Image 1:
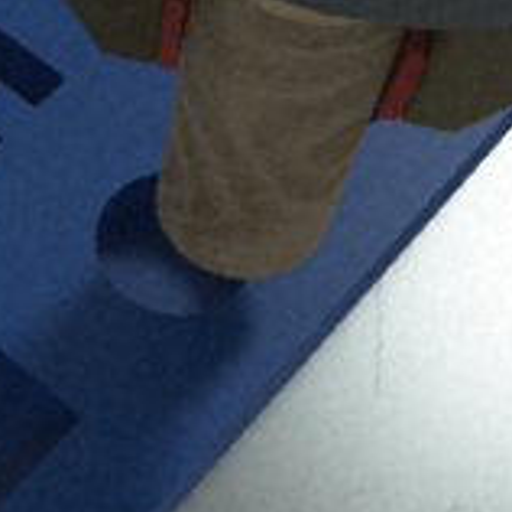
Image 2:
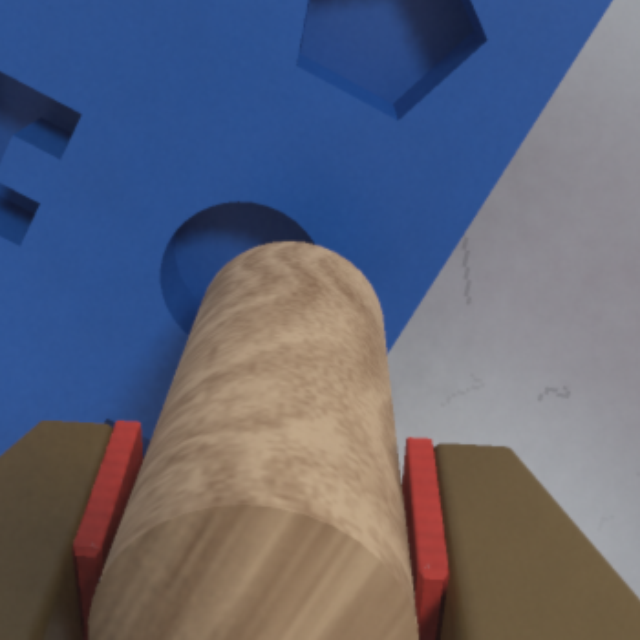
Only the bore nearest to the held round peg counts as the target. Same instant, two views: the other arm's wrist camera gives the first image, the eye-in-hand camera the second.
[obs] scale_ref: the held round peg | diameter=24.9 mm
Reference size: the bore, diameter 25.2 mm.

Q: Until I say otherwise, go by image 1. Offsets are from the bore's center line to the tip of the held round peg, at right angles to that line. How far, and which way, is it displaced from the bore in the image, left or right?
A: 8.2 mm right
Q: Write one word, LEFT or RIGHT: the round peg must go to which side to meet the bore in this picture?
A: LEFT
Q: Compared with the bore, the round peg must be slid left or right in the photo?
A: Left
